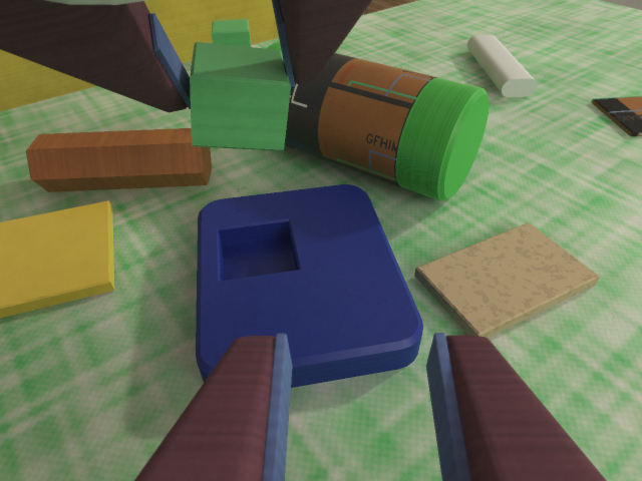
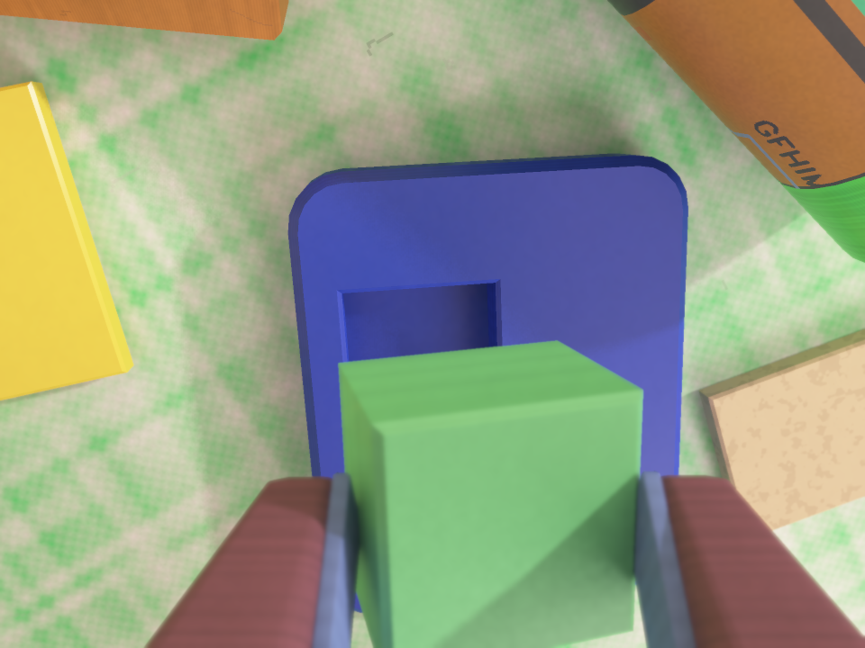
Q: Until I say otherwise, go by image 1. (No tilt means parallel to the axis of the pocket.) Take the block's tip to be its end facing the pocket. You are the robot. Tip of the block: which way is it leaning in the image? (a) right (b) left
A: b
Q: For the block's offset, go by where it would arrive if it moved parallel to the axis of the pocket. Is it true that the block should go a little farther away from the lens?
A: No
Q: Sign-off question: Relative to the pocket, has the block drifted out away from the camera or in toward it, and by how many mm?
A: Out away from the camera, 3.2 mm
